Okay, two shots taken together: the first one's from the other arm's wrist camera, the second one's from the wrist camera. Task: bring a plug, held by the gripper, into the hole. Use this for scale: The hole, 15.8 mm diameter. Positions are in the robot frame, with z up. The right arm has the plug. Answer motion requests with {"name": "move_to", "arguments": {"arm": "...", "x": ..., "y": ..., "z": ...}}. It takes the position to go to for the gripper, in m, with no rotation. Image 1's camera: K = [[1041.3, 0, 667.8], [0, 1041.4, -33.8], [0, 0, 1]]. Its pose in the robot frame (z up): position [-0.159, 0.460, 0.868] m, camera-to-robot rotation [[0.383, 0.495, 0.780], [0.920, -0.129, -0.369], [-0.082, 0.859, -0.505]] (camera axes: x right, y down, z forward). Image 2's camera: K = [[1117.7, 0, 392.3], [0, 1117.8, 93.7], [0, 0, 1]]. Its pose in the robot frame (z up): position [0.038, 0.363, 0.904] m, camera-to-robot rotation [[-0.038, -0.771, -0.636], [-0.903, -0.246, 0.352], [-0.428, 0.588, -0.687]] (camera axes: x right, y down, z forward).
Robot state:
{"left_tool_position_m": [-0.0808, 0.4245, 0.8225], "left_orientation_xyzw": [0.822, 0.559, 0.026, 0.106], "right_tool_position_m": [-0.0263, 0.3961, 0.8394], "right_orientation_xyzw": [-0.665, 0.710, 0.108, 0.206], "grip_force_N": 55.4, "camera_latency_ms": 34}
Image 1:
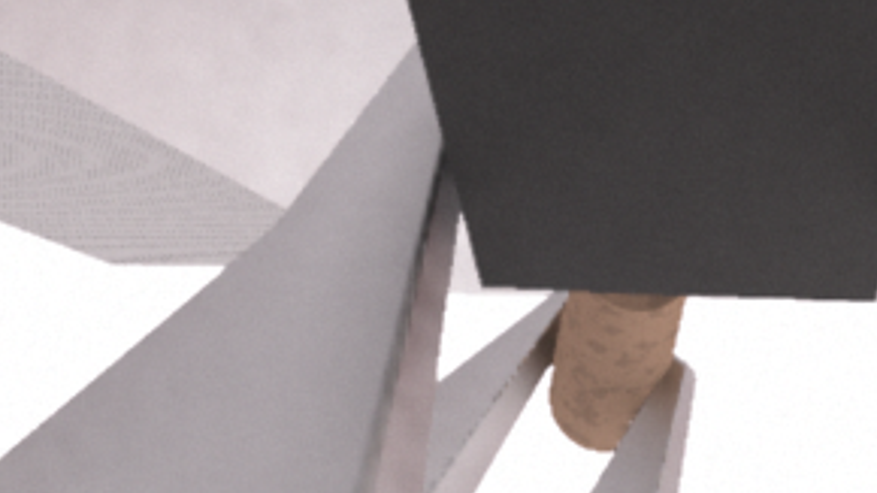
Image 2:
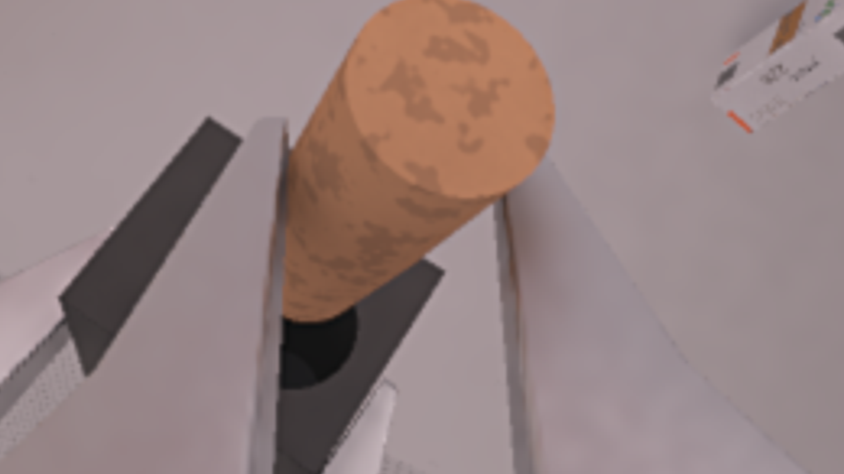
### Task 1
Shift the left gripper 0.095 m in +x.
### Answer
{"name": "move_to", "arguments": {"arm": "left", "x": 0.0142, "y": 0.4245, "z": 0.8225}}
